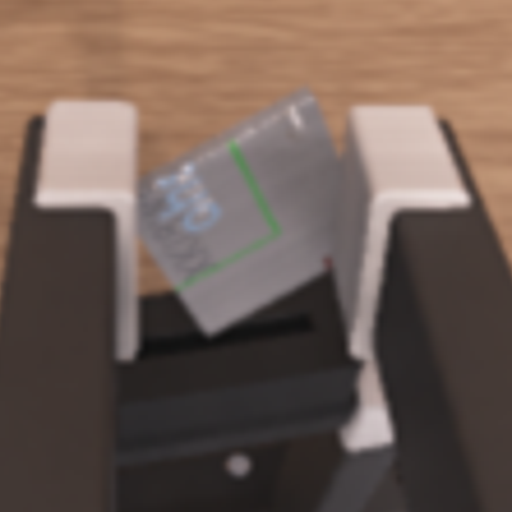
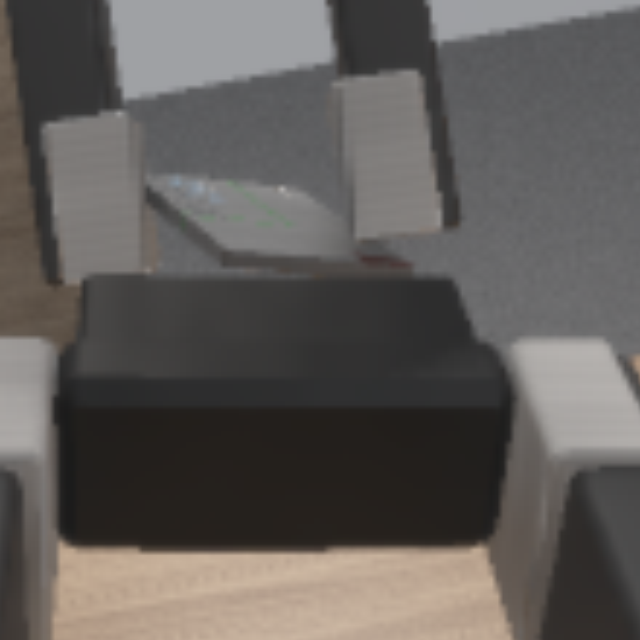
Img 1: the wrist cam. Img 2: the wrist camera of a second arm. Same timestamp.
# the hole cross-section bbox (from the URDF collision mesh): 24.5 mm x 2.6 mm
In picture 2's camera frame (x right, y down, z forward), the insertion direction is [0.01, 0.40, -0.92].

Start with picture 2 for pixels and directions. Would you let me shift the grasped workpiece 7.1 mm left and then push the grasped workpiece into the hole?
Not yet. Swing the grasped workpiece's back end 21 degrees right and 3 degrees closer to the camera, pivoting on its leading end. Twist it 13 degrees clockwise, as seen from its back end. Then make that move, and guide it straight in.

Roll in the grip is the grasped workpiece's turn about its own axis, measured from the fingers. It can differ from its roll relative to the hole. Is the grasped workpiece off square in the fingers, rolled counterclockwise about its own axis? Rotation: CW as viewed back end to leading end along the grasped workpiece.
Yes
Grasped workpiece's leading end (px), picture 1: (288,284)
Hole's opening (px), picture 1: (224,334)
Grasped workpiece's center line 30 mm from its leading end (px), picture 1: (218,155)
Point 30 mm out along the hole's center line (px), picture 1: (241,229)
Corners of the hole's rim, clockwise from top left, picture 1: (134,339), (307,312), (312,328), (137,356)
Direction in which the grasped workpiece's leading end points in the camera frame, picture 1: [0.32, 0.64, 0.70]
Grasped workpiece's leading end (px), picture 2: (322,267)
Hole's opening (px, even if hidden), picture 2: (267,345)
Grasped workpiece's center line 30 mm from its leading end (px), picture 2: (219,191)
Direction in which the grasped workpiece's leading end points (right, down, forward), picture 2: [0.35, 0.27, -0.90]
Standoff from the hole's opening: 15.4 mm
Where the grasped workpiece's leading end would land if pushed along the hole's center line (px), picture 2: (337,335)
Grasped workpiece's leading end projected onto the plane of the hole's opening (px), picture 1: (275,333)

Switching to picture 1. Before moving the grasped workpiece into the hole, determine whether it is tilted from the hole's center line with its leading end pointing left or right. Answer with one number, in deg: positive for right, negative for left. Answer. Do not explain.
21

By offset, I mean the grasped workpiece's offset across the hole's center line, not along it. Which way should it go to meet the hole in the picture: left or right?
Left

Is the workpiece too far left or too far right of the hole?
right
